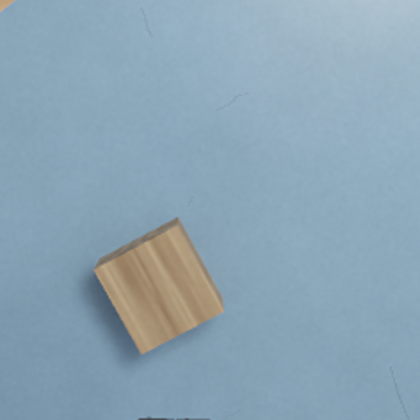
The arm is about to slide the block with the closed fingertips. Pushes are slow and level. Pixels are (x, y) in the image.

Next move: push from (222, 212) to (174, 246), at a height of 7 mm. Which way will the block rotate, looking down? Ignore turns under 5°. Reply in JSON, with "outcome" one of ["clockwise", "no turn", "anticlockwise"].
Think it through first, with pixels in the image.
In the image, it goes mostly left.
The center of mass is at (160, 284).
The push's line passes above the center of mass.
Pushing left, above the center of mass, turns it counterclockwise.
Answer: {"outcome": "anticlockwise"}
